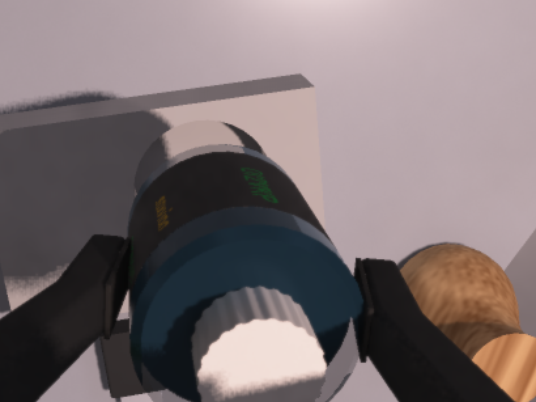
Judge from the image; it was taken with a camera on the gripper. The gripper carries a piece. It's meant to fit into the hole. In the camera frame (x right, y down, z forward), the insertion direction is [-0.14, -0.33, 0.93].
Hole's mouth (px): (204, 188)
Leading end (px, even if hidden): (217, 227)
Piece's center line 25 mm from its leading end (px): (229, 269)
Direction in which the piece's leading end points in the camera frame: [-0.14, -0.31, 0.94]
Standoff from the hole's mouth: 69.0 mm
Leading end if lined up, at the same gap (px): (232, 278)
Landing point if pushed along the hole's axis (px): (191, 147)
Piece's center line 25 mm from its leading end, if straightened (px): (230, 271)
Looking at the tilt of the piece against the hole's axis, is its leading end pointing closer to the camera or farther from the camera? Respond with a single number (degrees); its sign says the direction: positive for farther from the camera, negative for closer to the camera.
+1
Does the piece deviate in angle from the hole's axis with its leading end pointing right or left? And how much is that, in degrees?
0°
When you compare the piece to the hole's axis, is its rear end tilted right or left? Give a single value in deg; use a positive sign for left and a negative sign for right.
0
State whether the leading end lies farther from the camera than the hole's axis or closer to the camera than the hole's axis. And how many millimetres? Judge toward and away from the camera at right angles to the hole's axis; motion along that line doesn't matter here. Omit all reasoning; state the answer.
14.9 mm closer
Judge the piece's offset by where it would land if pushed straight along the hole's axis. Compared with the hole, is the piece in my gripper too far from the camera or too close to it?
It's too close to the camera.
